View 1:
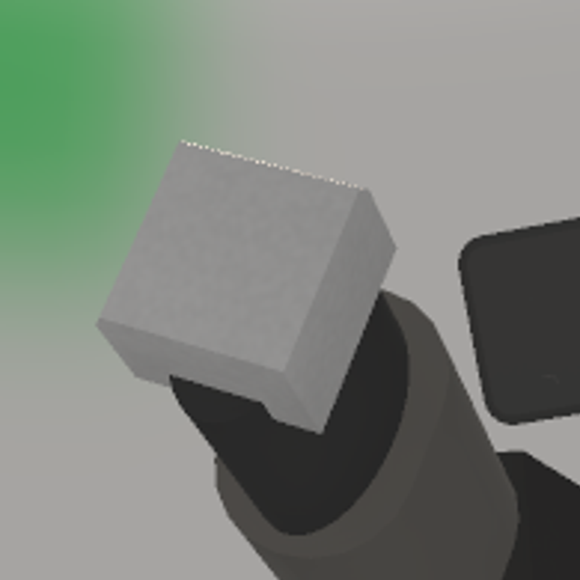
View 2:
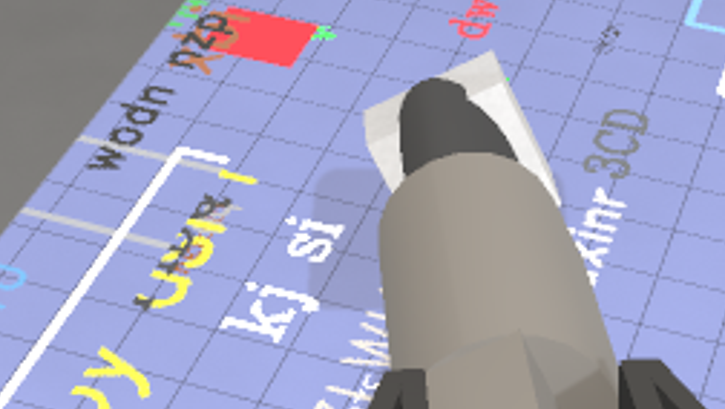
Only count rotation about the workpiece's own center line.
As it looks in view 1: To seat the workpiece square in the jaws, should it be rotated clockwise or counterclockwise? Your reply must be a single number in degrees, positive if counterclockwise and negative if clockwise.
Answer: 24
